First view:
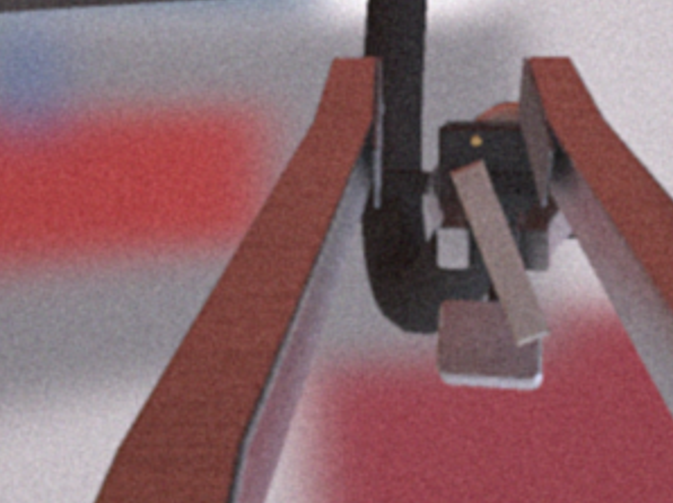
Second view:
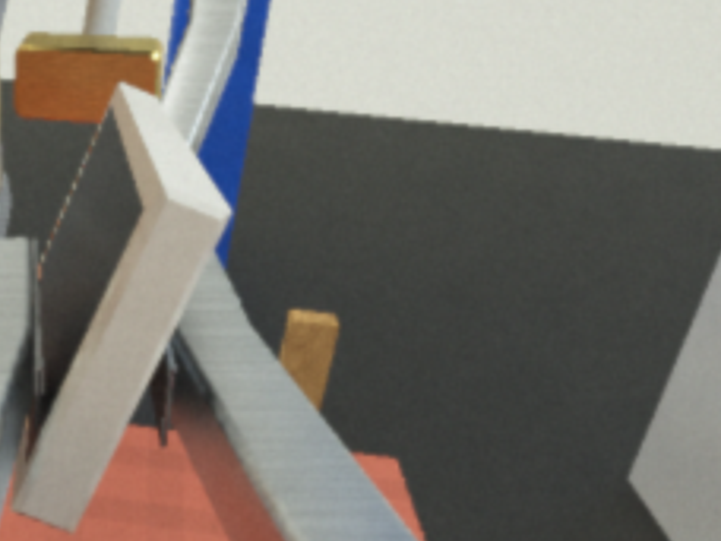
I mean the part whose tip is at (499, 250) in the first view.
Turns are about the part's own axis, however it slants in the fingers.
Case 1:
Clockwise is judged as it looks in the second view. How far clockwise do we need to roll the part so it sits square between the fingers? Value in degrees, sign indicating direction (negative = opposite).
-22
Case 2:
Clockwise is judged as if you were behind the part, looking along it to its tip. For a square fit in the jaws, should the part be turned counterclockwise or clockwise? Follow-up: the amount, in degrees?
Counterclockwise, 22°
